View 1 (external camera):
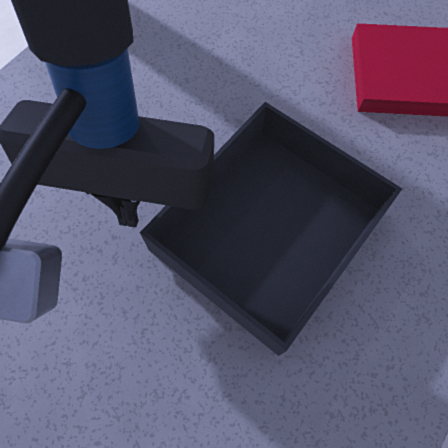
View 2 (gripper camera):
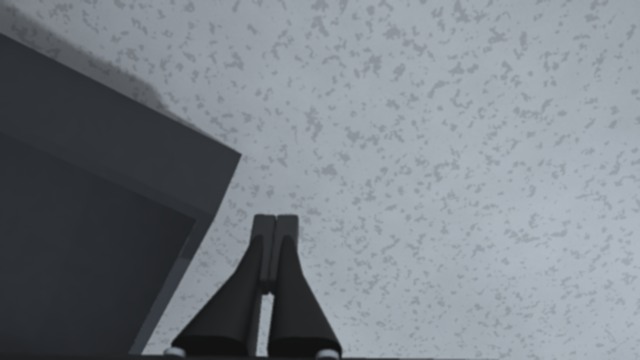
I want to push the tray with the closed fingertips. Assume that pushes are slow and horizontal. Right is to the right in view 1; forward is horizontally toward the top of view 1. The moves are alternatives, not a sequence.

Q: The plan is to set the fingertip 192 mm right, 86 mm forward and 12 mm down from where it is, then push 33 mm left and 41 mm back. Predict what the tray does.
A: It slides along with almost no turn.

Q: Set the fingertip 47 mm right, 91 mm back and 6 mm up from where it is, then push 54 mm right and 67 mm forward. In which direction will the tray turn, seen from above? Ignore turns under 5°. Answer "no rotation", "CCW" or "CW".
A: no rotation

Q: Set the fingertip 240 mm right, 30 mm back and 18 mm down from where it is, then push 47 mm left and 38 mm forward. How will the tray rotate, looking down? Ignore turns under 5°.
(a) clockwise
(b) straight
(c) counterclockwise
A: c

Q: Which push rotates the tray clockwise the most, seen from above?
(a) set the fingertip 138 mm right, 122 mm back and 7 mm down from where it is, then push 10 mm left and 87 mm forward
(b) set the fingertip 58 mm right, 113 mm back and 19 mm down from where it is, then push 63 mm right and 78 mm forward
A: (a)

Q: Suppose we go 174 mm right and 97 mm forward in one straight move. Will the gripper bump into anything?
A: Yes.

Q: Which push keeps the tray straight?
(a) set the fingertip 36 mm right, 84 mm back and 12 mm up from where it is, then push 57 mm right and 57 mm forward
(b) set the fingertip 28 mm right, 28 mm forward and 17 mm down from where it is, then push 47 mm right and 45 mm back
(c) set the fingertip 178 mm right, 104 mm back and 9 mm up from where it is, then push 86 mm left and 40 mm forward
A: (a)

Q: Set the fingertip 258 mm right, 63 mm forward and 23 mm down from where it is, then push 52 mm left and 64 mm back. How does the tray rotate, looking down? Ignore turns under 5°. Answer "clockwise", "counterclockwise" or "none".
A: clockwise

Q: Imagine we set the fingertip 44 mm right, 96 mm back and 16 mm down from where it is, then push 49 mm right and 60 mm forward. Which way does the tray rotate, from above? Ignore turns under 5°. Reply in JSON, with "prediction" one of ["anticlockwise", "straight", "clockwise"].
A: {"prediction": "straight"}

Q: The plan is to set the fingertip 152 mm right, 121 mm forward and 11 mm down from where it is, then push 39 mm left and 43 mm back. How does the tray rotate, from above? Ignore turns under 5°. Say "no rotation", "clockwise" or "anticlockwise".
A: anticlockwise

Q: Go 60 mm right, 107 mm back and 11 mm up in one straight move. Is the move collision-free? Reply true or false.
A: false
